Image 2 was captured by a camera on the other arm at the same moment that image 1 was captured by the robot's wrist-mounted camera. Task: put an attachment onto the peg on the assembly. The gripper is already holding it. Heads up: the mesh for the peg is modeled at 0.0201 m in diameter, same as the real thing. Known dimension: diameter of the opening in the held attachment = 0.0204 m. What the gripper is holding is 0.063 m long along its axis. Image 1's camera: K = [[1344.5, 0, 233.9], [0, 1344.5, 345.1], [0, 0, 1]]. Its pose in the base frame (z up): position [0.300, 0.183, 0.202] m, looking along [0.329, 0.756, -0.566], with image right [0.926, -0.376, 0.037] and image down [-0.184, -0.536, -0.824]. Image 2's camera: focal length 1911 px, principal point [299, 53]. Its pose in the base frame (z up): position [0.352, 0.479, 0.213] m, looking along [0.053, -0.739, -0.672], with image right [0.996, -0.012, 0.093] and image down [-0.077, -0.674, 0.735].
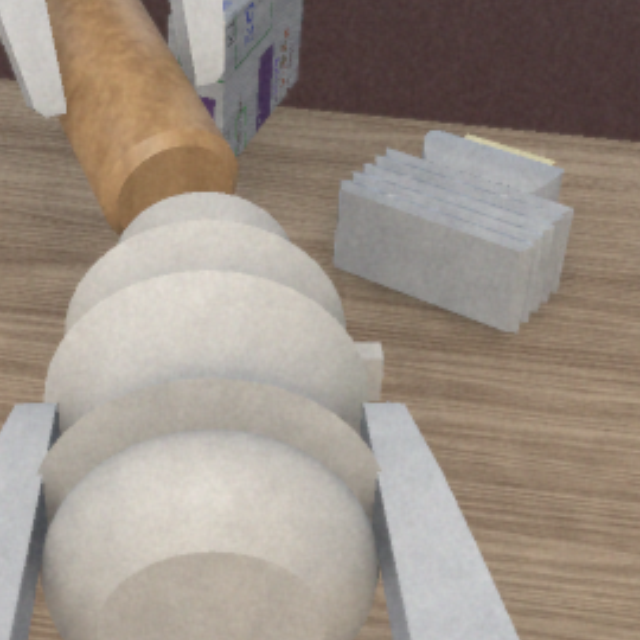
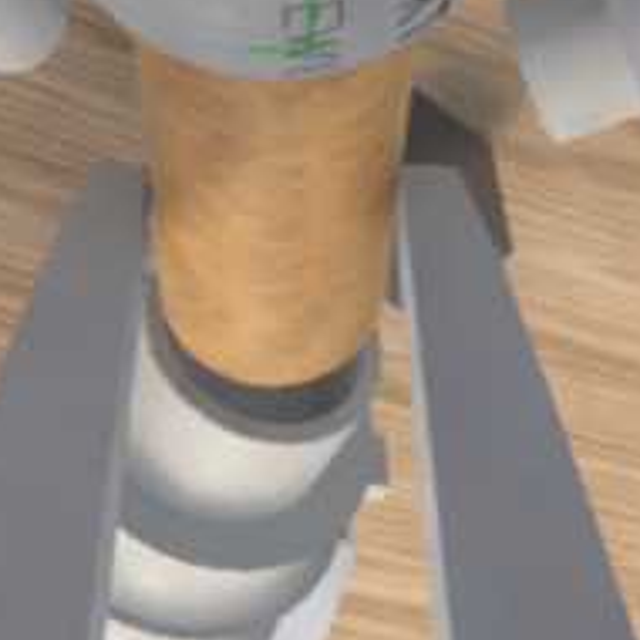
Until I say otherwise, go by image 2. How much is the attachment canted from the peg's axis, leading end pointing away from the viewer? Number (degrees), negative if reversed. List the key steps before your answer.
Leading end at [266, 330]
50 mm back along its center line: [124, 561]
If it were straight, that would be at [265, 507]
The difference has a component of 63.3 px toward the viewer
At about 8.39 px/mm, that's 63.3 / 8.39 = 7.5 mm
Its tail end leans asin(7.5 / 50) = 9° that way, so its leading end points away from the viewer
Final answer: 9
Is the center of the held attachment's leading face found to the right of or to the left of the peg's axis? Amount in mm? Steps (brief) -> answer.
Leading end at [266, 330], peg at [272, 287]
Gap along the axis ≈ 13.7 mm
Pushed straight on, it lands at [266, 267]
Its miss has a component of 6.8 px to the left
Scale that way ≈ 11.1 px/mm
Offset = 6.8 / 11.1 = 0.6 mm
Final answer: Left, 0.6 mm
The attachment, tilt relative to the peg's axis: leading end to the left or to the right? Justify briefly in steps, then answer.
Leading end at [266, 330]
50 mm back along its center line: [124, 561]
If it were straight, that would be at [265, 507]
The difference has a component of 138.8 px to the left
At about 8.59 px/mm, that's 138.8 / 8.59 = 16.2 mm
Its tail end leans asin(16.2 / 50) = 19° that way, so its leading end points to the right
Final answer: Right
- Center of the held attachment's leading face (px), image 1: [204, 270]
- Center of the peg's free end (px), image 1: [175, 196]
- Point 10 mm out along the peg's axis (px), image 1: [199, 240]
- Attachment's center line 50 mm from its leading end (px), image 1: [209, 537]
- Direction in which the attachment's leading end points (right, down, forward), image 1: [-0.03, -0.60, 0.80]
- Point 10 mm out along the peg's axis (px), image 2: [272, 334]
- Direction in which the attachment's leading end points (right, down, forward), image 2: [0.34, -0.63, -0.70]
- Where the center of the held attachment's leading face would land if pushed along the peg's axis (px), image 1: [171, 208]
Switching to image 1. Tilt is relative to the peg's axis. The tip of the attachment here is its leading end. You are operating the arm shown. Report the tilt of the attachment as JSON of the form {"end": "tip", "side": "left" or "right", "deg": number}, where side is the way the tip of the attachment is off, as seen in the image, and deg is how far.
{"end": "tip", "side": "right", "deg": 14}
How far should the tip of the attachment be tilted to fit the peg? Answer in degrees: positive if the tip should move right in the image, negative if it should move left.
-14°
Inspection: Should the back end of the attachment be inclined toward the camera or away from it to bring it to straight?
The back end should be inclined 15° away from the camera.
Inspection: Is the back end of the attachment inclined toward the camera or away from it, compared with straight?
The back end is inclined 15° toward the camera.
